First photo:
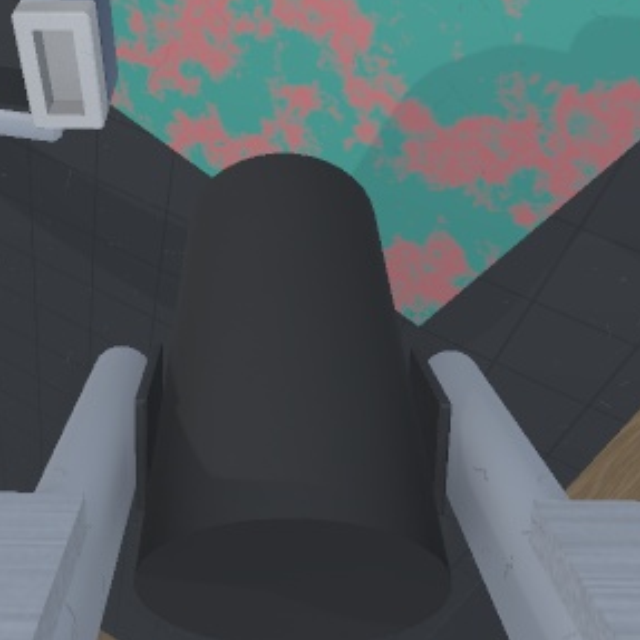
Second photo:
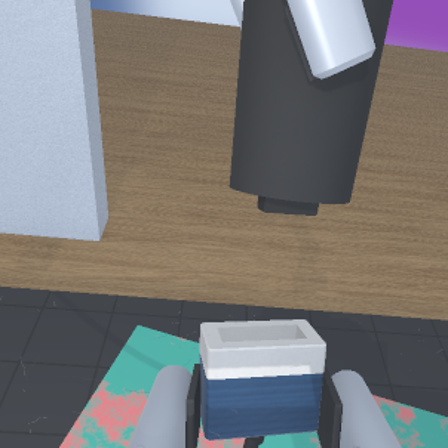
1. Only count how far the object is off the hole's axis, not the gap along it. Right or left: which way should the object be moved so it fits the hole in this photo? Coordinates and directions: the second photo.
left

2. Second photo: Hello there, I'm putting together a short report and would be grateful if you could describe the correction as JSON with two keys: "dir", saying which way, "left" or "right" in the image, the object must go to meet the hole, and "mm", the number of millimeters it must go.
{"dir": "left", "mm": 4.7}

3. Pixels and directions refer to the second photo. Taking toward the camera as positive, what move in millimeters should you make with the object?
50.9 mm

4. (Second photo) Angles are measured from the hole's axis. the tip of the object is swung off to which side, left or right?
left

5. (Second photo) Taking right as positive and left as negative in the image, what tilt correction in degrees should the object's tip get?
4°

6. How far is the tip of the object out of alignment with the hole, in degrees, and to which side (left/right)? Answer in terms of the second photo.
4 degrees, left
